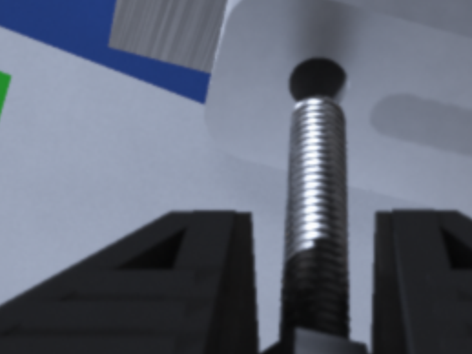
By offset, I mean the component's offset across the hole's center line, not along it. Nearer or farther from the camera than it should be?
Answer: farther
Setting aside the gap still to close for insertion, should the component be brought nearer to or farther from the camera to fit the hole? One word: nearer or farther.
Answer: nearer
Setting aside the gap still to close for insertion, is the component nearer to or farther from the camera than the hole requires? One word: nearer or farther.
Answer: farther
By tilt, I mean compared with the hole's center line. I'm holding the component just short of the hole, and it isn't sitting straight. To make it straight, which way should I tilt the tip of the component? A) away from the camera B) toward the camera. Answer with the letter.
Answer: A
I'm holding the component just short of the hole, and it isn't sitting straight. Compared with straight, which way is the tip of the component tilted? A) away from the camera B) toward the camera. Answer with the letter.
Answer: B
